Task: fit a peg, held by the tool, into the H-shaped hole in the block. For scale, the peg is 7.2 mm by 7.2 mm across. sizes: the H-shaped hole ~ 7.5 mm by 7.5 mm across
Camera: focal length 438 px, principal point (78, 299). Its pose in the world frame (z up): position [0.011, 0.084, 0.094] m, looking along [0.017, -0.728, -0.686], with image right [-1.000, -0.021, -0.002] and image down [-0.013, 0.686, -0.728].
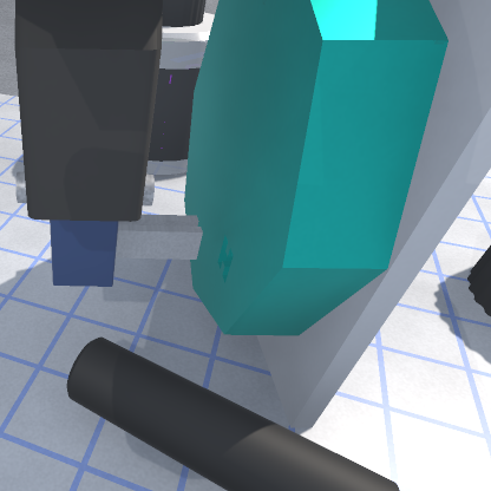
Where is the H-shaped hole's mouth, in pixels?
(225, 258)
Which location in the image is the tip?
(196, 237)
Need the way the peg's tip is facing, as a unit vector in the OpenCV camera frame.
[1.00, 0.02, -0.01]
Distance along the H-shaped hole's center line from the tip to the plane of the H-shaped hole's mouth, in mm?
5 mm
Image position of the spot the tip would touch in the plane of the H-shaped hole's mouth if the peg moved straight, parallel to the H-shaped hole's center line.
(218, 237)
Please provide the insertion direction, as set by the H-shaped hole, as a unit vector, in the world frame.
[-1.00, 0.00, 0.00]
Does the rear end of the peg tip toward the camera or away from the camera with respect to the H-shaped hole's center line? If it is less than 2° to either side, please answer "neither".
neither
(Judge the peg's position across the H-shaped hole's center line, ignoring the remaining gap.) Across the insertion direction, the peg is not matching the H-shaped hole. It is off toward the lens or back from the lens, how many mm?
Back from the lens, 6 mm.
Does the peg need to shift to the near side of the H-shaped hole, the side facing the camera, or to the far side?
near
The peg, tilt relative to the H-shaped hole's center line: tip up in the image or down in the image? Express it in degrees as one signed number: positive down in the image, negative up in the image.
0.7
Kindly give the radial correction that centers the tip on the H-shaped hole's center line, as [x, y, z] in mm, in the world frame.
[0.0, 7.2, -0.4]
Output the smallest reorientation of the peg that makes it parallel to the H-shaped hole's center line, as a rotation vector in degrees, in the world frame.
[0, 1, 0]
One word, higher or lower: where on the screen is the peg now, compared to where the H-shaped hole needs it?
higher
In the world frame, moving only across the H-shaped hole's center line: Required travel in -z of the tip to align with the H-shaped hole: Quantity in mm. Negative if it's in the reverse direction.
0
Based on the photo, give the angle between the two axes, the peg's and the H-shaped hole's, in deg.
0.8°
